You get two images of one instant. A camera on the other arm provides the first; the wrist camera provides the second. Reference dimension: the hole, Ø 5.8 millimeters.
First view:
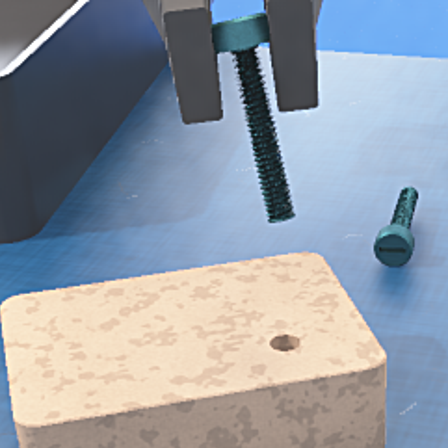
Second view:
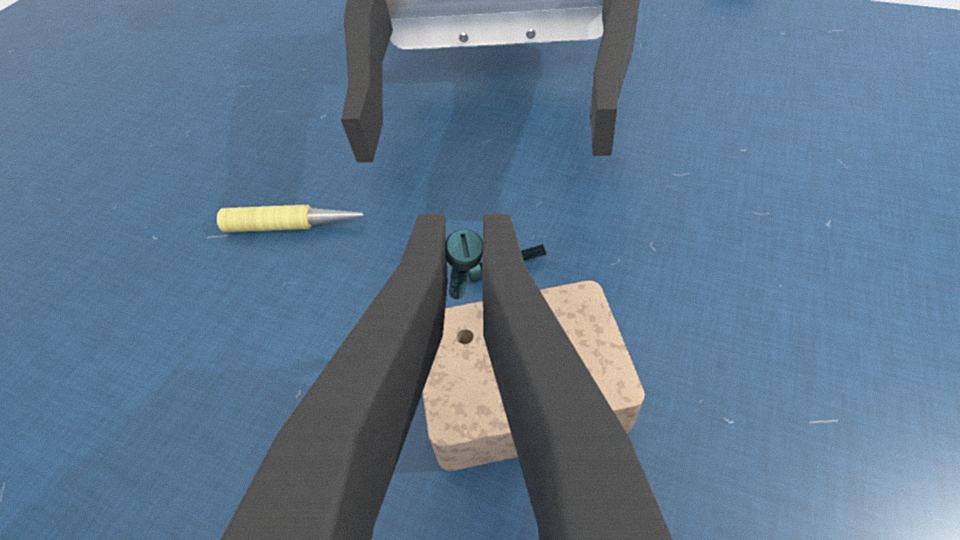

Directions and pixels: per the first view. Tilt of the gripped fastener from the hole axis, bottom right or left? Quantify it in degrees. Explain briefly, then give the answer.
Bottom at (281, 219)
30 mm back along its center line: (241, 36)
If it were straight, that would be at (274, 39)
The difference has a component of 33.4 px left
At about 6.34 px/mm, that's 33.4 / 6.34 = 5.3 mm
Its tail end leans asin(5.3 / 30) = 10° that way, so its bottom points right
Answer: Right, 10°
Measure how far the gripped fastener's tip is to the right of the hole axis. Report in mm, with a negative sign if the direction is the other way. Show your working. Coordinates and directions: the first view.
Bottom at (281, 219), hole at (285, 342)
Gap along the axis ≈ 24.7 mm
Pushed straight in, it lands at (287, 344)
Its miss has a component of 2.0 px right
Scale that way ≈ 5.48 px/mm
Offset = 2.0 / 5.48 = 0.4 mm
Answer: 0.4
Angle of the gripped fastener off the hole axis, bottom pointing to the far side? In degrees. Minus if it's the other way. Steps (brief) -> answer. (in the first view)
If it were straight, the gripped fastener would be seen about 65° from end-on
It's seen about 80° from end-on
Its tail end leans 80 - 65 = 15° to the far side, so its bottom points to the near side
Answer: -15
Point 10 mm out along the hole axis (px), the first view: (282, 294)
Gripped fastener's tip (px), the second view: (456, 292)
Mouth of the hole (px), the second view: (465, 336)
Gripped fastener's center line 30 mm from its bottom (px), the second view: (463, 250)
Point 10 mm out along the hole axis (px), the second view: (462, 320)
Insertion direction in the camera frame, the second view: [0.07, 0.62, 0.78]
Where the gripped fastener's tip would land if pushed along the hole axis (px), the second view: (464, 335)
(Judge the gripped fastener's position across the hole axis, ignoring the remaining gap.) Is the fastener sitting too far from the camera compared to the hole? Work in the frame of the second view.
Yes
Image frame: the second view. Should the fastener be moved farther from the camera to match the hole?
No
